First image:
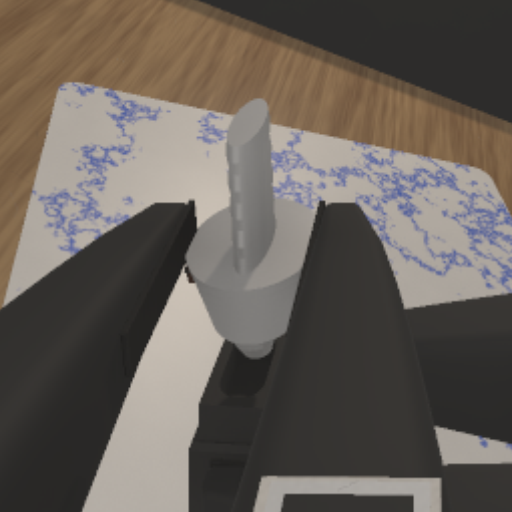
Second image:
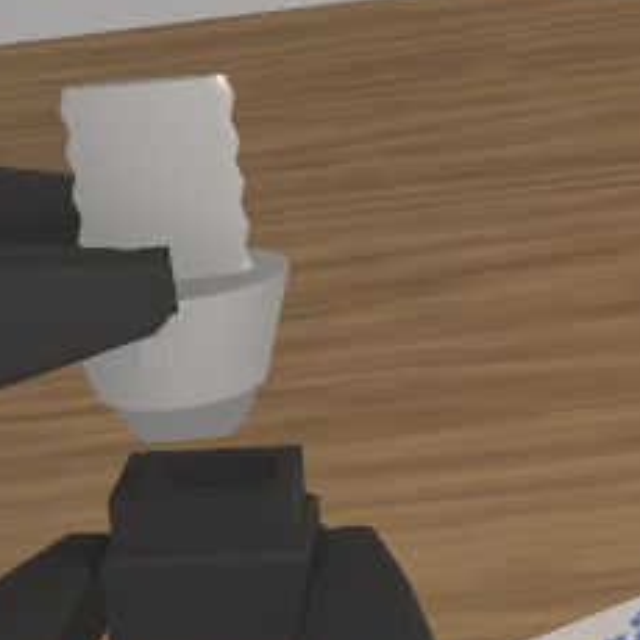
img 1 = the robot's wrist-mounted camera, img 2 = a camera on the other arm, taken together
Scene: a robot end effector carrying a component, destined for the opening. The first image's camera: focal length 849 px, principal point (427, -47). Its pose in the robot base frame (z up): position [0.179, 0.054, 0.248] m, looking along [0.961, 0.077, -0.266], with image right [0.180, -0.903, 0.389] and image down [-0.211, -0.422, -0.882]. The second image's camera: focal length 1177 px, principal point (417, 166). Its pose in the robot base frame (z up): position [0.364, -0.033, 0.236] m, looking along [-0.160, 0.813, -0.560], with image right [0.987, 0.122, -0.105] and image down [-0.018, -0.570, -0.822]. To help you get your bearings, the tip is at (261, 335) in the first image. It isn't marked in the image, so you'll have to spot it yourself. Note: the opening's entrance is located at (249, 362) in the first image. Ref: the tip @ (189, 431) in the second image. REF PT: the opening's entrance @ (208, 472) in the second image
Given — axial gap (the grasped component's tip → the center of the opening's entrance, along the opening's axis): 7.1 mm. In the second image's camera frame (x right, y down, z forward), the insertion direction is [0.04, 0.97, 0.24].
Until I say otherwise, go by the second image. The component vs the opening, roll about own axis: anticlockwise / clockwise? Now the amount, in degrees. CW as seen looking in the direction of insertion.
1° anticlockwise
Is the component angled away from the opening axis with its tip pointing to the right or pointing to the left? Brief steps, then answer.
Tip at (189, 431)
30 mm back along its center line: (159, 196)
If it were straight, that would be at (166, 199)
The difference has a component of 7.1 px to the left
At about 8.62 px/mm, that's 7.1 / 8.62 = 0.8 mm
Its back end leans asin(0.8 / 30) = 2° that way, so its tip points to the right
Answer: Right
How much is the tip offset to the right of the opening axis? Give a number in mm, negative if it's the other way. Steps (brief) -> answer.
Tip at (189, 431), opening at (208, 472)
Gap along the axis ≈ 7.1 mm
Pushed straight in, it lands at (194, 482)
Its miss has a component of 14.7 px to the left
Scale that way ≈ 8.07 px/mm
Offset = 14.7 / 8.07 = 1.8 mm
Answer: -1.8
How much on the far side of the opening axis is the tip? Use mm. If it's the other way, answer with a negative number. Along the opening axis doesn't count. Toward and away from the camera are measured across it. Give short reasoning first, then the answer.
The second image: tip at (189, 431), opening at (208, 472)
The first image: tip at (261, 335), opening at (249, 362)
Let g be the gap along the axis, d the offset away from the second image's camera, and s the offset to the right in the second image
s ≈ -1.8 mm
In the second image it looks 5.2 mm out along the axis: 0.89 g + 0.46 d = 5.2
In the first image it looks 2.3 mm across the axis (right is positive): -1.0 d = 2.3
Solving: g = 7.0 mm, d = -2.3 mm
Answer: -2.3
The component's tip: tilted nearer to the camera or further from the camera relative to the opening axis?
Nearer
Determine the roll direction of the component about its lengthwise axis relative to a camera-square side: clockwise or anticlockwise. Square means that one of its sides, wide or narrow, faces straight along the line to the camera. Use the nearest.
Clockwise
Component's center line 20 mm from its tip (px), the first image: (255, 241)
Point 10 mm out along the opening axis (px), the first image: (249, 316)
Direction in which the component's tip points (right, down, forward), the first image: [0.01, 0.97, 0.25]
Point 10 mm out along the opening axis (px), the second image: (201, 400)
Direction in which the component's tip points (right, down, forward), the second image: [0.08, 0.98, 0.19]
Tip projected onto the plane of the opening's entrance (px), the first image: (261, 368)
